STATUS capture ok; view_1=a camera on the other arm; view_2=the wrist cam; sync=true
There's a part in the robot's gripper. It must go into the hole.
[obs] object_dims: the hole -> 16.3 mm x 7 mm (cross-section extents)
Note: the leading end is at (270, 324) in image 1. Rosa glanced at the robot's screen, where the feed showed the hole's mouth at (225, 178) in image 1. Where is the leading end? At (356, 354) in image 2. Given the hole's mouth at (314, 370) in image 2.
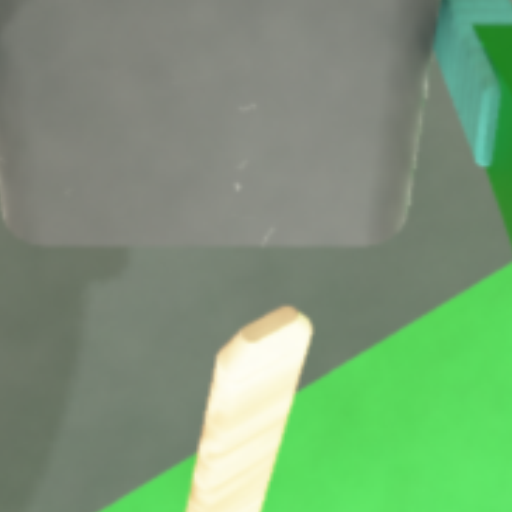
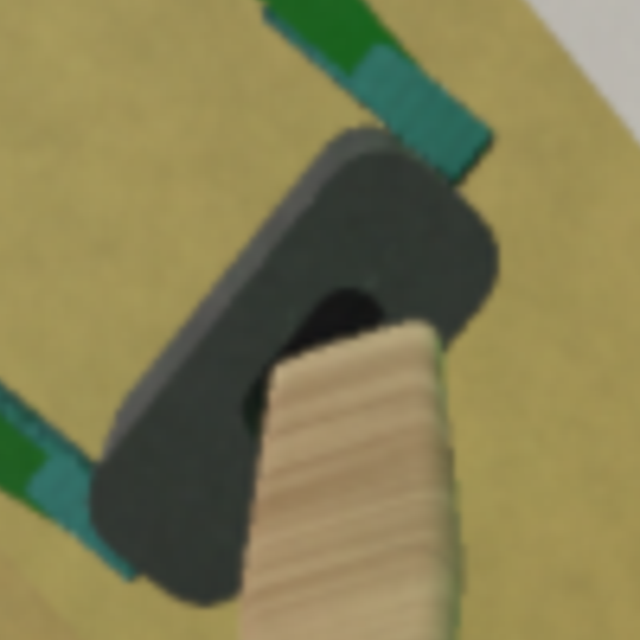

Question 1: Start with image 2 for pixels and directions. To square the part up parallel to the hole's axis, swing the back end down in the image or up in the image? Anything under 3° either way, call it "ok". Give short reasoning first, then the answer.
Leading end at (356, 354)
50 mm back along its center line: (351, 569)
If it were straight, that would be at (383, 480)
The difference has a component of 90.2 px down in the image
At about 16.74 px/mm, that's 90.2 / 16.74 = 5.4 mm
Its back end leans asin(5.4 / 50) = 6° that way, so its leading end points up in the image
=> up

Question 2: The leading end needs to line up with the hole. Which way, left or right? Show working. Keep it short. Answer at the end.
Leading end at (356, 354), hole at (314, 370)
Gap along the axis ≈ 24.8 mm
Pushed straight in, it lands at (348, 312)
Its miss has a component of 33.5 px right
Scale that way ≈ 11.43 px/mm
Offset = 33.5 / 11.43 = 2.9 mm
=> left

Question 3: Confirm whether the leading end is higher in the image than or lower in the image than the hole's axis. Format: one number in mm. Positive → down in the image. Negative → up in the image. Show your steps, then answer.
Leading end at (356, 354), hole at (314, 370)
Gap along the axis ≈ 24.8 mm
Pushed straight in, it lands at (348, 312)
Its miss has a component of 57.3 px up in the image
Scale that way ≈ 11.52 px/mm
Offset = 57.3 / 11.52 = 5.0 mm
=> -5.0

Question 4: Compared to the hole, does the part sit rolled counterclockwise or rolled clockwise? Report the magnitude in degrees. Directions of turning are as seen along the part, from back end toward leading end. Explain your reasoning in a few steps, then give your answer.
Across its leading end, its midline runs from (307, 369) to (406, 339)
Matched to the hole, that would run from (323, 393) to (390, 314)
So it's rolled about 33° clockwise
=> clockwise, 33°

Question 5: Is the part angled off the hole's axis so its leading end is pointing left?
no
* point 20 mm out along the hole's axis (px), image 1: (224, 293)
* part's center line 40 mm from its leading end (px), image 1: (230, 484)
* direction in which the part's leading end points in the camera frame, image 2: [0.01, -0.42, 0.91]
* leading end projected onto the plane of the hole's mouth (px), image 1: (277, 185)
